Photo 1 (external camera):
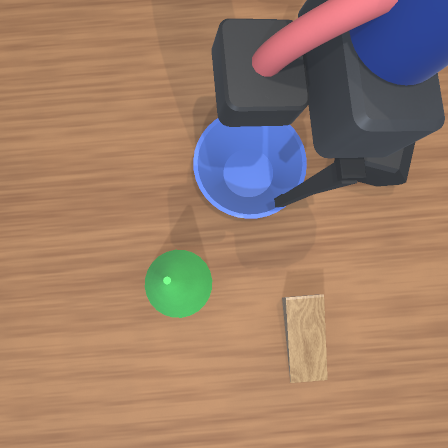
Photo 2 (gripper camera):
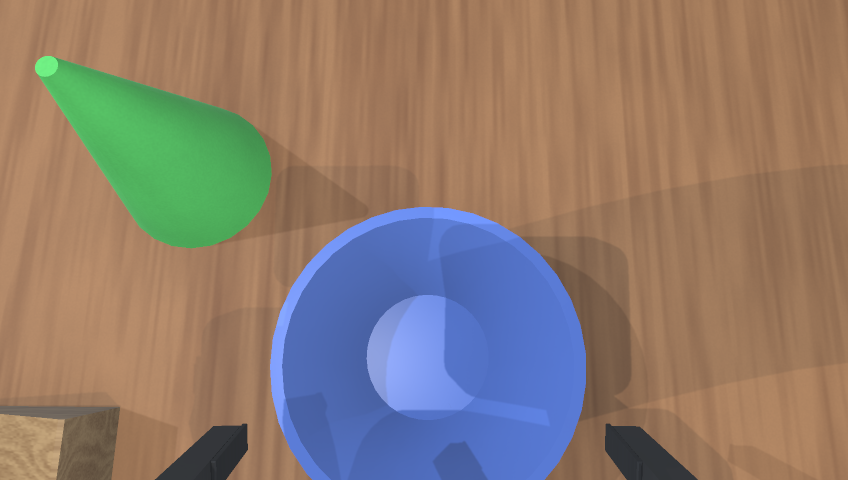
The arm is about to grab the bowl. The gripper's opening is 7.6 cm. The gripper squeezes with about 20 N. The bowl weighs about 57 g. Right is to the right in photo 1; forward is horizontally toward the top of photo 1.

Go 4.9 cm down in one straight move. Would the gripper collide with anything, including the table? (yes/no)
yes
